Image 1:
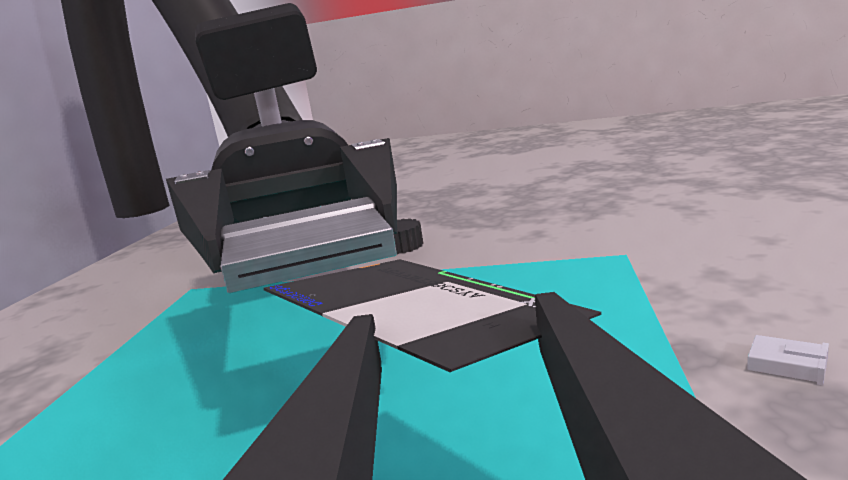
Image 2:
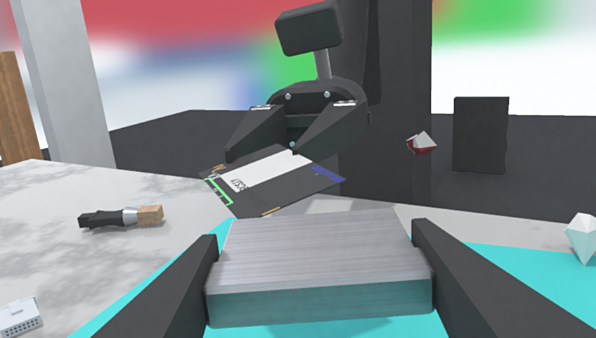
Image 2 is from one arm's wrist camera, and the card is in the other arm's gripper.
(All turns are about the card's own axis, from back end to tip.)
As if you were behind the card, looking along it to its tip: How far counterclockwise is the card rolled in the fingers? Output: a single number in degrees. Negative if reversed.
-8
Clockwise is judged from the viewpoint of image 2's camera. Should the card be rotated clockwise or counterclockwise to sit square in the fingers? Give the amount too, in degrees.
clockwise, 8°
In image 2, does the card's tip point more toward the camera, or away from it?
toward
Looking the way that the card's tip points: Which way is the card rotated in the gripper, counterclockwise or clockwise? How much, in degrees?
clockwise, 8°
